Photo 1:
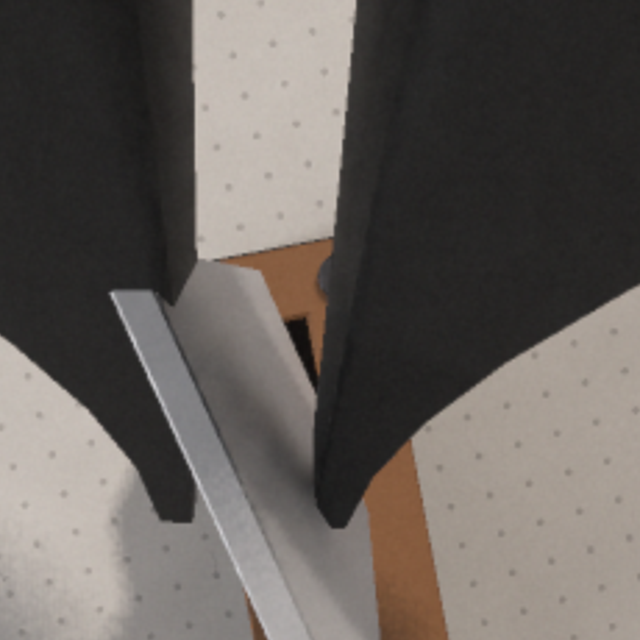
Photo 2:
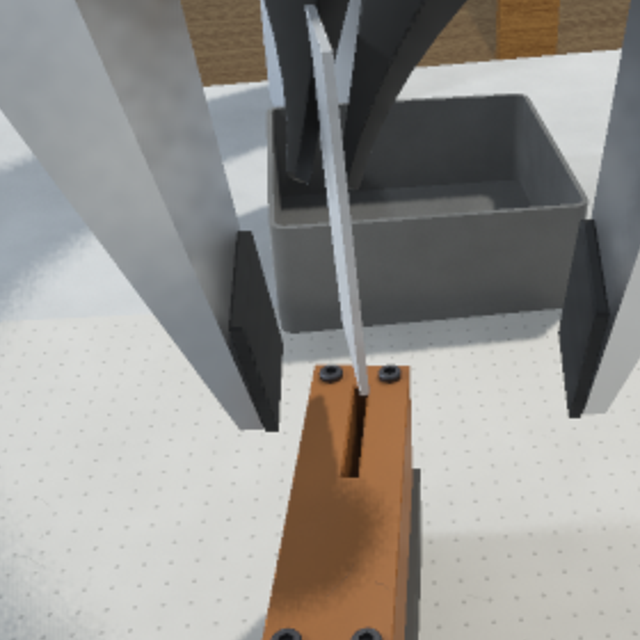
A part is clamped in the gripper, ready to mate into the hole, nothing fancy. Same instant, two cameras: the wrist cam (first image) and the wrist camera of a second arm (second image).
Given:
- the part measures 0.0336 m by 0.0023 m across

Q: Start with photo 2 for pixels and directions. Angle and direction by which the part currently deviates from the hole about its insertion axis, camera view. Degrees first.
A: 13° counterclockwise

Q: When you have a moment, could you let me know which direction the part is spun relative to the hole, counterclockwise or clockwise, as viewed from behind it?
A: Counterclockwise

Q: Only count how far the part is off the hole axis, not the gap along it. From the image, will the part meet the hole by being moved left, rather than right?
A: Yes

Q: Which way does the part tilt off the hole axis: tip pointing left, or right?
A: right

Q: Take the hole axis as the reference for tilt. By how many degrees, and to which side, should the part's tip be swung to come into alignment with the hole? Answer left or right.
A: 2 degrees, left

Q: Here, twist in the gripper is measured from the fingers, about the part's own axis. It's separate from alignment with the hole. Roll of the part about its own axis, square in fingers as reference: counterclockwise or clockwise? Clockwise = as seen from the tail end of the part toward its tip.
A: counterclockwise

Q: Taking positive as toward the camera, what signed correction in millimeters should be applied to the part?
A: +8.2 mm
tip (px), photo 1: (306, 394)
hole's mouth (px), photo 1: (316, 440)
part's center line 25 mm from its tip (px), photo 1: (298, 415)
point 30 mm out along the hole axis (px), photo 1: (320, 470)
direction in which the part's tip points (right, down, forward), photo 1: [0.03, -0.06, 1.00]
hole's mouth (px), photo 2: (356, 428)
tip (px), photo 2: (355, 356)
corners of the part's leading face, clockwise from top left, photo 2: (342, 321), (350, 320), (369, 395), (360, 396)
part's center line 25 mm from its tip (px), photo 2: (346, 277)
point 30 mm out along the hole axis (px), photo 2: (350, 338)
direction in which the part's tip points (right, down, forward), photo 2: [0.02, 0.84, 0.55]
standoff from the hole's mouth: 18.1 mm
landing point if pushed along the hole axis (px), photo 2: (358, 408)
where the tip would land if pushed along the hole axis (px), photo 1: (305, 384)
